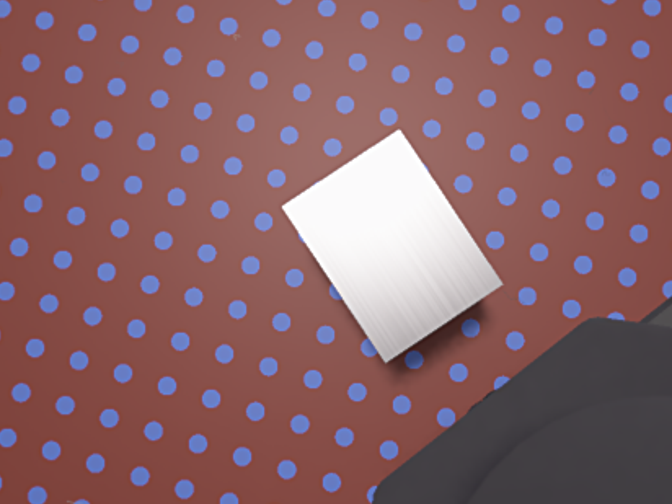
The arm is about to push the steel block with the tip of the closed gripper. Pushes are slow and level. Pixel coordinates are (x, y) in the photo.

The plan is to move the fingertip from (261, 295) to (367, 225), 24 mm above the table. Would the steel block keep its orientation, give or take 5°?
No.
